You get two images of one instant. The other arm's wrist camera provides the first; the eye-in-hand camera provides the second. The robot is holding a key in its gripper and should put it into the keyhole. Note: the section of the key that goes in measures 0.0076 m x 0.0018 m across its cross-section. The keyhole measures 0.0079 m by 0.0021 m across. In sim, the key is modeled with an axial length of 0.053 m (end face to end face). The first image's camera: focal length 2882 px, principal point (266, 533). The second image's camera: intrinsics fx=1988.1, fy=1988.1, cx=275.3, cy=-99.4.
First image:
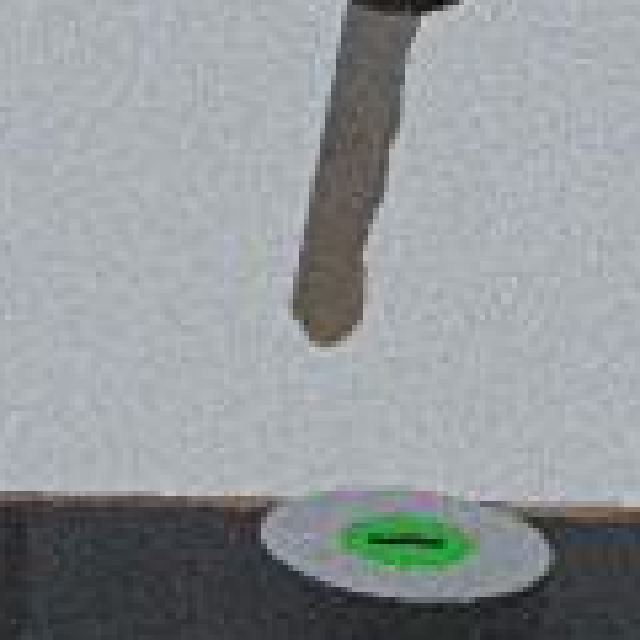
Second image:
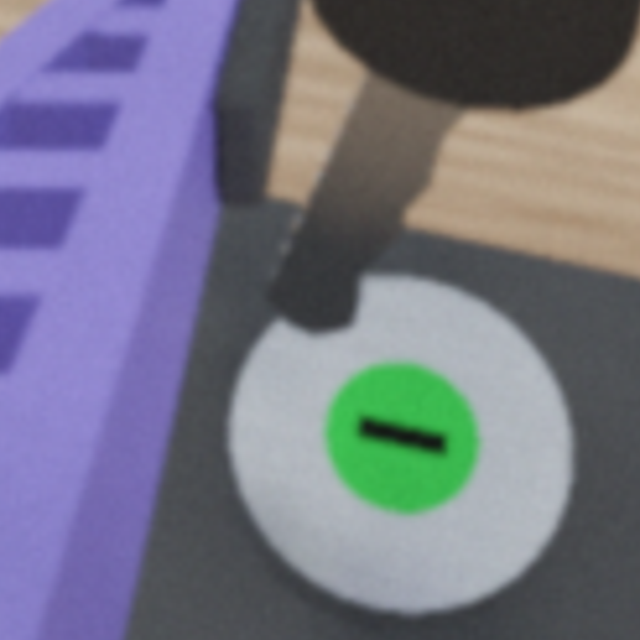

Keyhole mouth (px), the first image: (406, 541)
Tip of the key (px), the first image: (322, 343)
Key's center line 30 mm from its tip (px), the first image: (380, 38)
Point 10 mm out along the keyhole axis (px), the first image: (416, 449)
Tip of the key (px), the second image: (305, 322)
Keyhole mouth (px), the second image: (402, 435)
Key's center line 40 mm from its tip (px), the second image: (459, 12)
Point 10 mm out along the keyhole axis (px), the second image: (419, 392)
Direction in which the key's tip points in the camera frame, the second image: [-0.23, 0.64, 0.73]
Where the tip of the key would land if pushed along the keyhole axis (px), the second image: (279, 421)
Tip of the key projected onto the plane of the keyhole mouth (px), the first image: (304, 542)
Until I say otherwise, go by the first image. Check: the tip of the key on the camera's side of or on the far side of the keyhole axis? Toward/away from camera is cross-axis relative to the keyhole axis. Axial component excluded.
Camera's side
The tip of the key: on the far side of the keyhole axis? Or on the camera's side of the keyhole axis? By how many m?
Camera's side, 0.0030 m
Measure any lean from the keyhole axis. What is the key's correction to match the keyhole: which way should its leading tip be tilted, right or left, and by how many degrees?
Right, 5 degrees
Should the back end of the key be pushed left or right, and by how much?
Left, 5°
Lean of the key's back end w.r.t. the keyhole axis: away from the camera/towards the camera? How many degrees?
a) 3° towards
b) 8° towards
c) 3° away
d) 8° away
d
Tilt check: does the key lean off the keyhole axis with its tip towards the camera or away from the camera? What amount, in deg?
Towards, 8°
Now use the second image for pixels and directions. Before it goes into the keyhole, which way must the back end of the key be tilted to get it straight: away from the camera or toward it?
The back end must be tilted 8° toward the camera.
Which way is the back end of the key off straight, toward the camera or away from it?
Away from the camera, by 8°.
